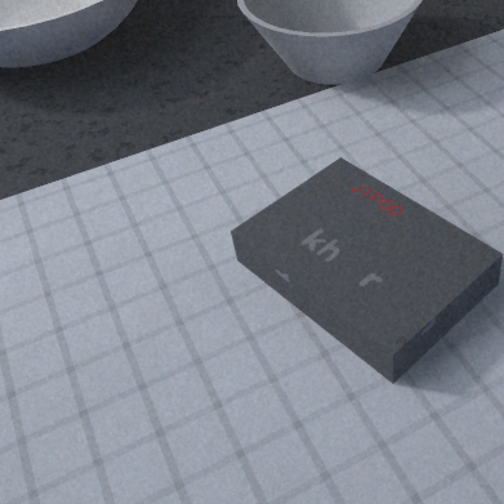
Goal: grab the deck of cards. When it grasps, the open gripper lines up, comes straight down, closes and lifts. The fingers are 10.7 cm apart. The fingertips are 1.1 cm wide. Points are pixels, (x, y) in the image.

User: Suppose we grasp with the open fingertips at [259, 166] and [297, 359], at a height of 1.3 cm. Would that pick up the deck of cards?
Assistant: No
